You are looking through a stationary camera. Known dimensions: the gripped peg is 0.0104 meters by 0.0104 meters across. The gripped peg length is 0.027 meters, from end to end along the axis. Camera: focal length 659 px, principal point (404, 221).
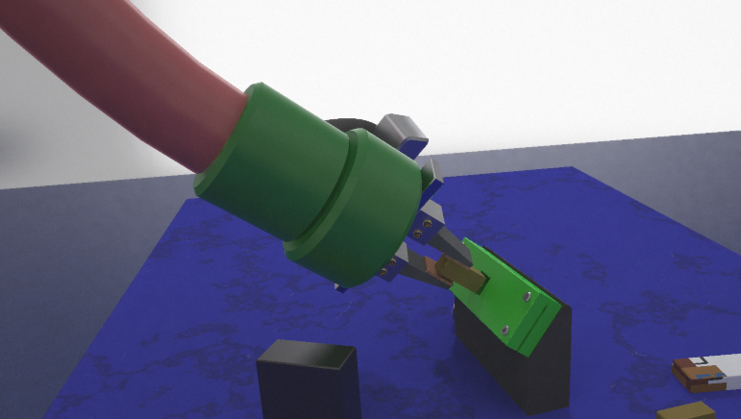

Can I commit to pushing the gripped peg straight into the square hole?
Not yet. Turn the gripped peg 5 deg anticlockwise, as seen from its tail end. Then slide it straight in.

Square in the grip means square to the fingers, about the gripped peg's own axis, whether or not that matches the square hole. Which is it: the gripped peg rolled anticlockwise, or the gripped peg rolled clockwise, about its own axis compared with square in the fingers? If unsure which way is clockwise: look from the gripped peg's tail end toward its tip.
Anticlockwise

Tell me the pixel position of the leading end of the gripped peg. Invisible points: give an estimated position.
(478, 282)

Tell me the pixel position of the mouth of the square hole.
(479, 283)

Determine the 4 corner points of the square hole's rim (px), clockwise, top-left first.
(481, 271), (489, 278), (478, 295), (470, 288)

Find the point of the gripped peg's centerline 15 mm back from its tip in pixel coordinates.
(458, 271)

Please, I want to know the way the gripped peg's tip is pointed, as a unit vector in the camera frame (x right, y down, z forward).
[0.79, 0.46, 0.40]

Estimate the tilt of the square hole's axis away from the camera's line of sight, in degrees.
58 deg

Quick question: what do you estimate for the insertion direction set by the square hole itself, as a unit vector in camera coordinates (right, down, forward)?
[0.79, 0.46, 0.40]

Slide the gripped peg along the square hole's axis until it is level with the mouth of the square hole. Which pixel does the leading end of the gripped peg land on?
(479, 283)

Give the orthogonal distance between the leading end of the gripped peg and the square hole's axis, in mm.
0.3 mm
